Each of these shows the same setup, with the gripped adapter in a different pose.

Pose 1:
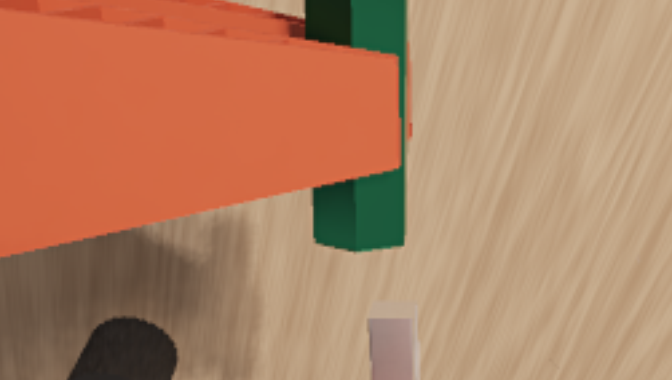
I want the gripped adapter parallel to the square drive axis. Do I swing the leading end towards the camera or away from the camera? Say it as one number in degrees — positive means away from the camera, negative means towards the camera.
2

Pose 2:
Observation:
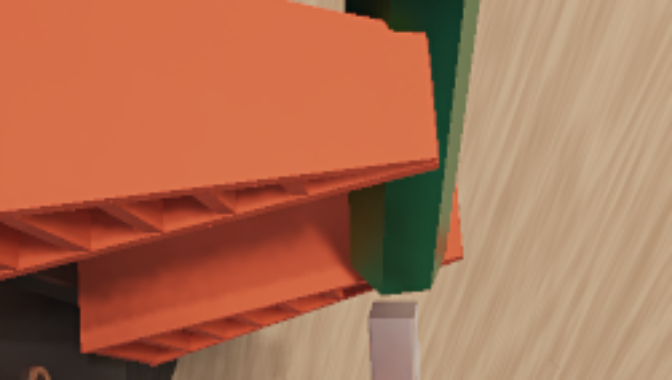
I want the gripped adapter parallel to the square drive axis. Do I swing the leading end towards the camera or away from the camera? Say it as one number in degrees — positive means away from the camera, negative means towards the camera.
-33

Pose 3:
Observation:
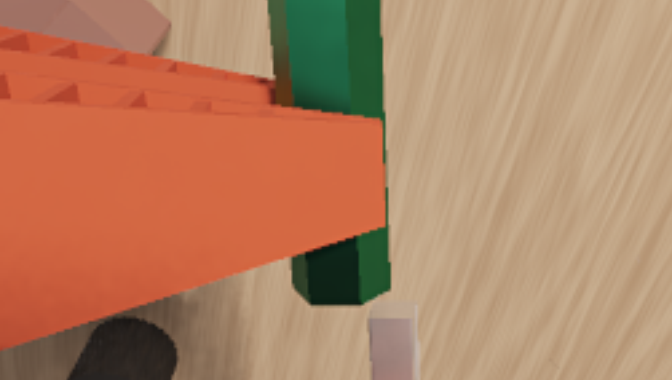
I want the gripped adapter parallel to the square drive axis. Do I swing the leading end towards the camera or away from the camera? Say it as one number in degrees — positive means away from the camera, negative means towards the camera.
0

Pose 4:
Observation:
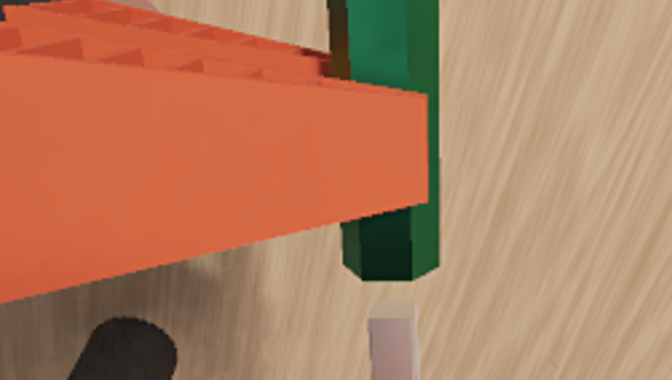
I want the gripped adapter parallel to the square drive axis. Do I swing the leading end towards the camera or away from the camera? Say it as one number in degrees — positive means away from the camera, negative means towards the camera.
0

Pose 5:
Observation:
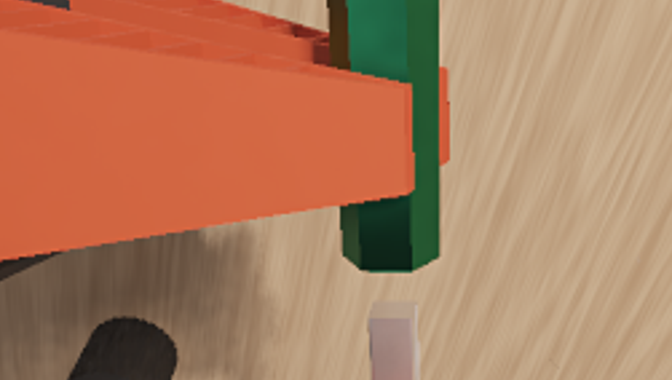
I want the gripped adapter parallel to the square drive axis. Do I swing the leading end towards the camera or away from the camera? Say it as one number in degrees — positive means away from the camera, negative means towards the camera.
0

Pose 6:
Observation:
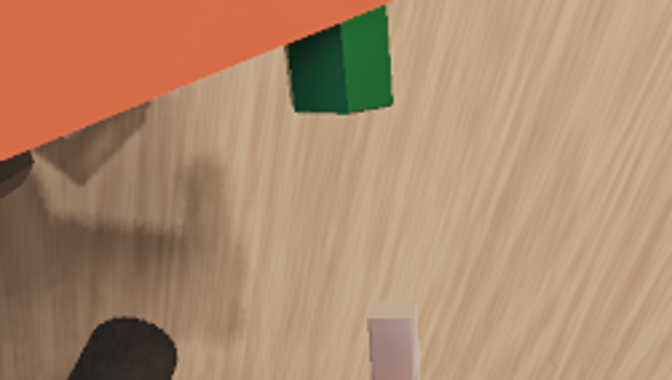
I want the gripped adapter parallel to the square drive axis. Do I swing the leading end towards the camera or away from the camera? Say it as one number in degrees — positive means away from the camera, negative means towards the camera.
0

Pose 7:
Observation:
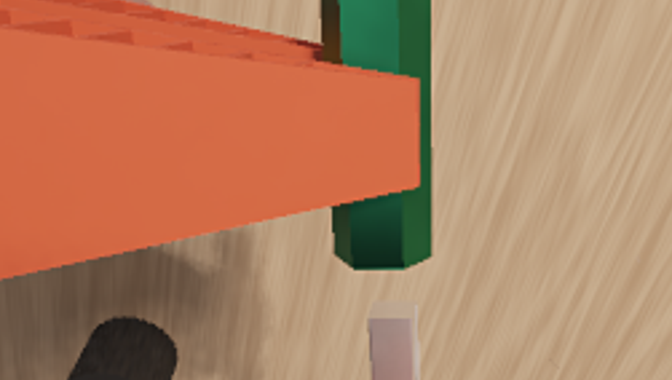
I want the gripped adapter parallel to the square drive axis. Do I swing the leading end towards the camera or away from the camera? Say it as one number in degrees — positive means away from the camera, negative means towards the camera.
2
